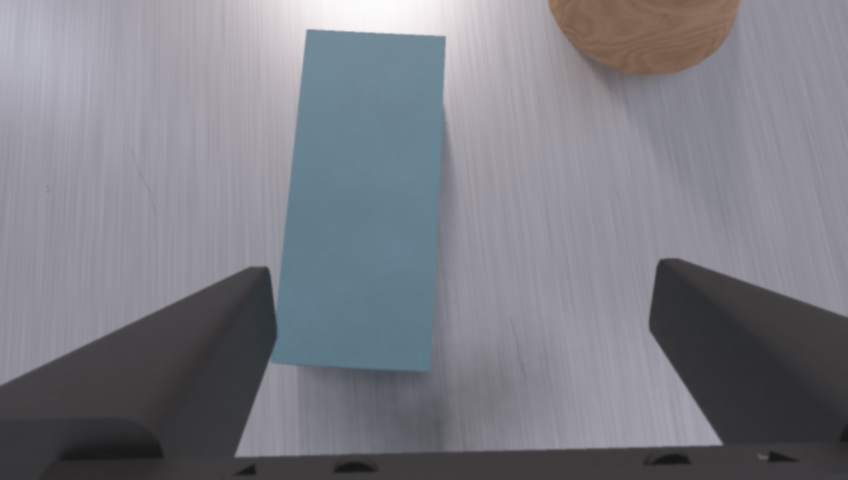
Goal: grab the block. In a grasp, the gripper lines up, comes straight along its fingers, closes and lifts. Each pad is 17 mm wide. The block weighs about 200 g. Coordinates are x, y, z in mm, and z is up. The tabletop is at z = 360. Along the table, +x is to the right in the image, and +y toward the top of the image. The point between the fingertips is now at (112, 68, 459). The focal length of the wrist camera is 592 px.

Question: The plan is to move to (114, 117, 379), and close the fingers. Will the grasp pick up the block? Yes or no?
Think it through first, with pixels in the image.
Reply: Open fingertips: (341, 196) and (563, 192)
Their height above the table: 19 mm
Way in: a finger hits the block at (320, 253).
Answer: No

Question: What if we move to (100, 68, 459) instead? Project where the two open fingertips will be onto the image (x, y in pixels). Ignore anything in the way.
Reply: (218, 302) and (596, 294)

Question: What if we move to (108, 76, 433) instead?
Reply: (286, 286) and (598, 280)

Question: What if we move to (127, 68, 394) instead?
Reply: (370, 327) and (621, 322)

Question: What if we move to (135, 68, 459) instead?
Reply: (383, 302) and (759, 294)

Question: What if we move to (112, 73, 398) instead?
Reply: (321, 313) and (576, 308)

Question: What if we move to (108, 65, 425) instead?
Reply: (288, 330) and (589, 323)

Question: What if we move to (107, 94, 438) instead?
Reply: (282, 212) and (595, 206)

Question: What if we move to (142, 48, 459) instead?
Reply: (420, 400) and (810, 391)
